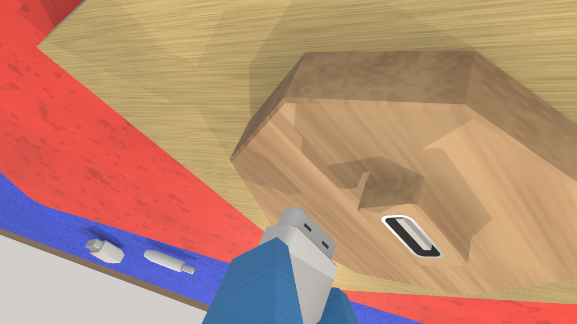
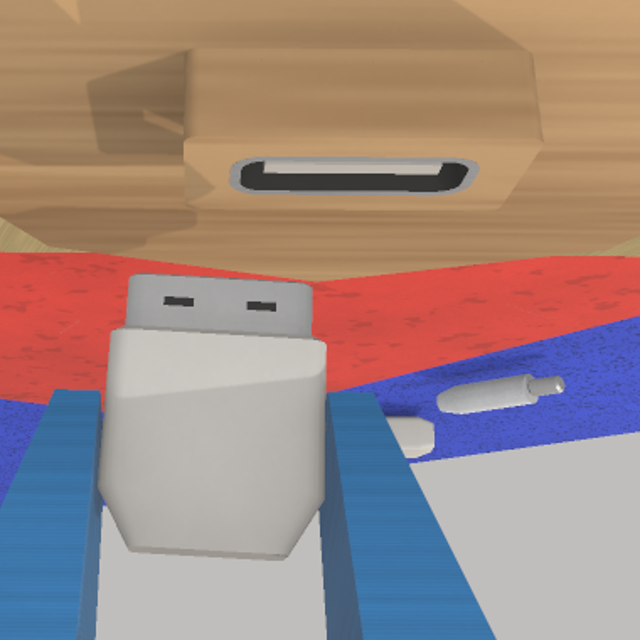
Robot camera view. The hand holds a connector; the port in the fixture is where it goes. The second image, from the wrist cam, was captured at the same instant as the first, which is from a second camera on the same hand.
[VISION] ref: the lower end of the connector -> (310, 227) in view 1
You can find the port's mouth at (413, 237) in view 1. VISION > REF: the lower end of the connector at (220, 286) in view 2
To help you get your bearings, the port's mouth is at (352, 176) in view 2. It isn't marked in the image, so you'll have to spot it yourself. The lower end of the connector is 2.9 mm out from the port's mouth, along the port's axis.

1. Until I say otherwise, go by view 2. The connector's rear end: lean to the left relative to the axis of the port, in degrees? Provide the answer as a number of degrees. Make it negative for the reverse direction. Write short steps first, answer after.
Leading end at (220, 286)
30 mm back along its center line: (207, 545)
If it were straight, that would be at (220, 546)
The difference has a component of 13.1 px to the left
At about 8.96 px/mm, that's 13.1 / 8.96 = 1.5 mm
Its rear end leans asin(1.5 / 30) = 3° that way, so its leading end points to the right
=> 3

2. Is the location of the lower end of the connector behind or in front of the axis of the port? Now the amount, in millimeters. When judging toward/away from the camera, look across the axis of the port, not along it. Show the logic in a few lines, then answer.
View 2: leading end at (220, 286), port at (352, 176)
View 1: leading end at (310, 227), port at (413, 237)
Let g be the gap along the axis, d the offset away from view 2's camera, and s the offset to the right in view 2
s ≈ -14.8 mm
In view 2 it looks 12.6 mm out along the axis: 0.93 g + 0.37 d + 0.02 s = 12.6
In view 1 it looks -31.1 mm across the axis (right is positive): -0.8 d + 0.61 s = -31.1
Solving: g = 2.9 mm, d = 27.6 mm
=> Behind, 27.6 mm

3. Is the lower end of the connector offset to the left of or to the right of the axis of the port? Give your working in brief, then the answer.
Leading end at (220, 286), port at (352, 176)
Gap along the axis ≈ 2.9 mm
Pushed straight in, it lands at (220, 263)
Its miss has a component of 133.0 px to the left
Scale that way ≈ 8.98 px/mm
Offset = 133.0 / 8.98 = 14.8 mm
=> Left

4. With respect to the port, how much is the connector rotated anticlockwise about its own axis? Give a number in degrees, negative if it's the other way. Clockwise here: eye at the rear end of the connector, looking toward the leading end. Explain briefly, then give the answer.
Across its leading end, its midline runs from (129, 280) to (311, 291)
Matched to the port, that would run from (129, 281) to (311, 291)
So it's rolled about 1° clockwise
=> -1

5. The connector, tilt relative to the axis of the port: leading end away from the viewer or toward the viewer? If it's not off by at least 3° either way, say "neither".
neither
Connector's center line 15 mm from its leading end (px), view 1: (294, 269)
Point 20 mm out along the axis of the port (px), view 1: (399, 302)
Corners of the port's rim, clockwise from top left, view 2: (242, 160), (473, 162), (456, 191), (239, 190)
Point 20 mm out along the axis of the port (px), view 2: (362, 375)
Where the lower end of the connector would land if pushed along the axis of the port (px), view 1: (313, 220)

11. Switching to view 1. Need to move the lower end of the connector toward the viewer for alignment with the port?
Yes

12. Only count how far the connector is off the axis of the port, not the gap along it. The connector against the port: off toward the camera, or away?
away
